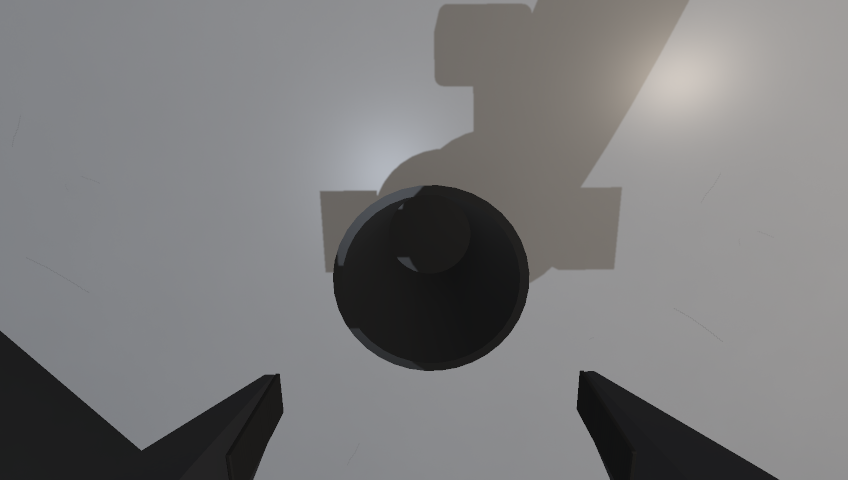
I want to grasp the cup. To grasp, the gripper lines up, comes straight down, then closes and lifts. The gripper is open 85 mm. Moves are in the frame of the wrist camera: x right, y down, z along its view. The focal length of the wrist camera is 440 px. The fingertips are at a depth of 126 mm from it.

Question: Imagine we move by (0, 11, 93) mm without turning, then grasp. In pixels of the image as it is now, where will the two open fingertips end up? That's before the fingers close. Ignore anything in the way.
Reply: (341, 350) and (511, 348)

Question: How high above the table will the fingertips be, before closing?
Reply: 40 mm

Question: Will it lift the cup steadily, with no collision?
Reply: No.

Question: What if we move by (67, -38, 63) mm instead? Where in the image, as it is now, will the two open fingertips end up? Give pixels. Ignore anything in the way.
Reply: (484, 253) and (682, 251)

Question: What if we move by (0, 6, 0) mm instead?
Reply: (282, 412) and (577, 409)

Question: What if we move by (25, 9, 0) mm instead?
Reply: (369, 425) and (666, 422)

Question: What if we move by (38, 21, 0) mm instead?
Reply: (414, 464) and (711, 462)

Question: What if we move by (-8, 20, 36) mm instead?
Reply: (290, 412) and (521, 410)

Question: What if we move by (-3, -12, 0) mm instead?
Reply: (270, 352) and (566, 349)

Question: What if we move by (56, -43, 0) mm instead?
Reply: (477, 243) and (774, 239)
